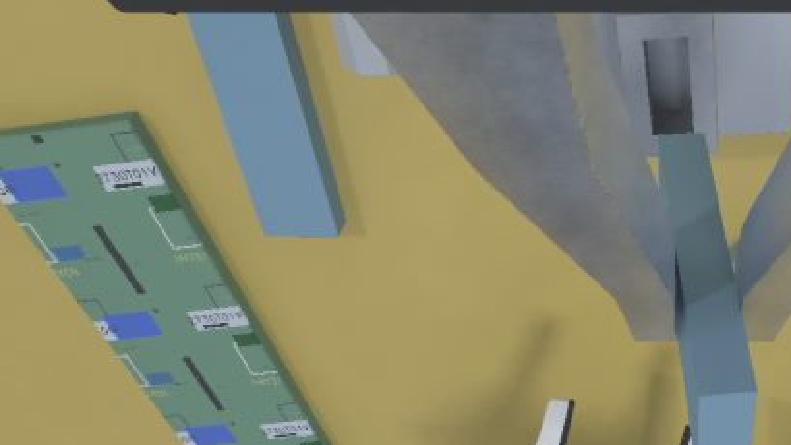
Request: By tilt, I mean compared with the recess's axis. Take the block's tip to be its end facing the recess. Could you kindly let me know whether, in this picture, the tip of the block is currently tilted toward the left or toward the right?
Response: The tip is tilted toward the left.
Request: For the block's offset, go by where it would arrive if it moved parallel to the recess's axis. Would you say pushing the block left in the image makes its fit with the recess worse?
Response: No
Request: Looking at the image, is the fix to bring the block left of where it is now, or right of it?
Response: The fix is to bring it left.
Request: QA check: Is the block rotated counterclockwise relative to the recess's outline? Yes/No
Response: No
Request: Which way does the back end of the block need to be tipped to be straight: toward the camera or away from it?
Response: The back end needs to be tipped toward the camera.
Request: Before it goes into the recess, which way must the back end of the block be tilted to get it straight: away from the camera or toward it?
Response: The back end must be tilted 9° toward the camera.
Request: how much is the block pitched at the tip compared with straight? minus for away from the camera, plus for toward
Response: +9°
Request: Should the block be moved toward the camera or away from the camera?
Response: toward the camera
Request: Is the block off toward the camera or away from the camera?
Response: away from the camera
